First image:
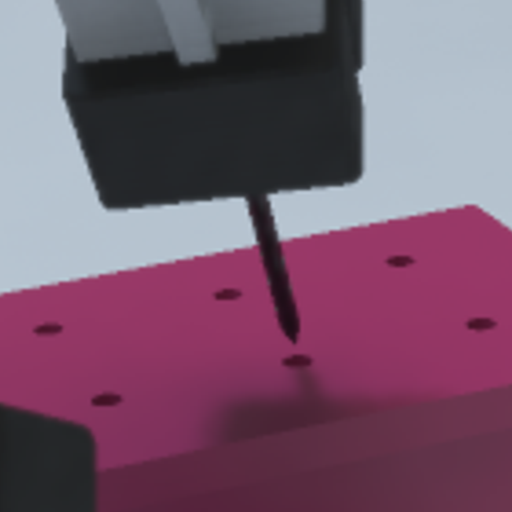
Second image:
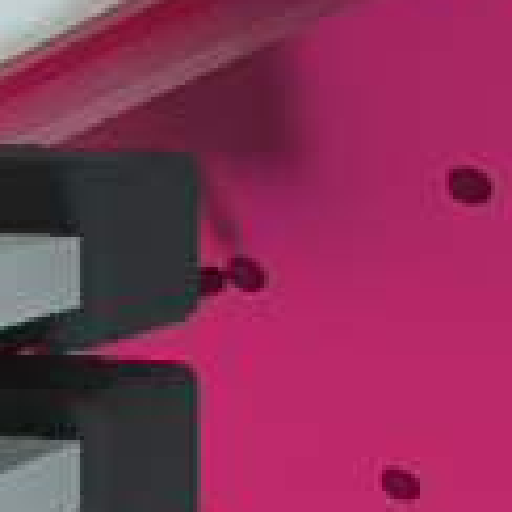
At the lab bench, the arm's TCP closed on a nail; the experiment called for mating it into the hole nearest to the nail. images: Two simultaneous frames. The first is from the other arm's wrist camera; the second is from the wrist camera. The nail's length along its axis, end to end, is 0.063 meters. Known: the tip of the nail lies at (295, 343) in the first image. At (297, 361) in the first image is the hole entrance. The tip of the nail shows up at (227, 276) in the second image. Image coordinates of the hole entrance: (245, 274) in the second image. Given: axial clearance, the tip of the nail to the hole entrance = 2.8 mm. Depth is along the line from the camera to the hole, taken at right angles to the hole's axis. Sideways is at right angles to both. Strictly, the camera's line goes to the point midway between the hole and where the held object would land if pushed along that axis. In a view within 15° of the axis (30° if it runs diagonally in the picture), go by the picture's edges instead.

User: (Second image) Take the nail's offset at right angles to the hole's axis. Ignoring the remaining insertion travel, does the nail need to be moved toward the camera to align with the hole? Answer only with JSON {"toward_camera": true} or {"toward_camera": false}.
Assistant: {"toward_camera": false}

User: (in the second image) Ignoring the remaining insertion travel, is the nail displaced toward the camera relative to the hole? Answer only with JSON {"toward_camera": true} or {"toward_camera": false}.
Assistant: {"toward_camera": true}

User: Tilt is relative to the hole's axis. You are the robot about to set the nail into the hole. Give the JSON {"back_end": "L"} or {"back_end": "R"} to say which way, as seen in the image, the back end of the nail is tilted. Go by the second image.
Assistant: {"back_end": "L"}

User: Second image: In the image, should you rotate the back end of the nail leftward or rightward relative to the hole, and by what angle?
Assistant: Rightward, 13.5°

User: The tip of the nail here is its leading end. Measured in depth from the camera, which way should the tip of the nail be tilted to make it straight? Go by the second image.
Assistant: Toward the camera

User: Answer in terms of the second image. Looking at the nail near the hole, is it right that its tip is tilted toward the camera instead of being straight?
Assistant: No

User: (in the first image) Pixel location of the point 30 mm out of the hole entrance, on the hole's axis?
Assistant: (287, 77)

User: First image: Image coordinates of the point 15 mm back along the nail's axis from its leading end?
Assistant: (271, 253)

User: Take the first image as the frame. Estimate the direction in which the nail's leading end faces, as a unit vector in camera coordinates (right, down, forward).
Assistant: [0.22, 0.45, 0.87]

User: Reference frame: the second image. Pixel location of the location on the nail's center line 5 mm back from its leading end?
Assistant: (203, 282)

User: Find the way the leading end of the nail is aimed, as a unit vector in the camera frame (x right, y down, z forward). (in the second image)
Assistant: [0.34, -0.03, 0.94]

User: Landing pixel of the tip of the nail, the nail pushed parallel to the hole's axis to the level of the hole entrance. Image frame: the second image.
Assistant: (241, 254)

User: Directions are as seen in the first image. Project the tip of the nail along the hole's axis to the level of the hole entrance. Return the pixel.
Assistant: (296, 368)

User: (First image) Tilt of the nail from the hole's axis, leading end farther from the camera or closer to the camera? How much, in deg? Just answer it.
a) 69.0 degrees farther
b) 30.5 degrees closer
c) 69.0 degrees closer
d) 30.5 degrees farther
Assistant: d

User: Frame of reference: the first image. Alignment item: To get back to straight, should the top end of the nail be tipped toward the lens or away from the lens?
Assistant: The top end should be tipped 30.5° away from the lens.
